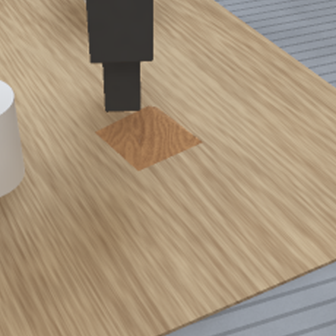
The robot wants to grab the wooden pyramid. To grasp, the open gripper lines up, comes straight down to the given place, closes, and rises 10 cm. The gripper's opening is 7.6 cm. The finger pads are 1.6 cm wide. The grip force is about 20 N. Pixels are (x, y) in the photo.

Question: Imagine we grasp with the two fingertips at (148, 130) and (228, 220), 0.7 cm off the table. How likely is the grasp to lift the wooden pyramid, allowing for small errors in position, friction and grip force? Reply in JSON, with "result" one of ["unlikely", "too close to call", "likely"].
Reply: {"result": "unlikely"}
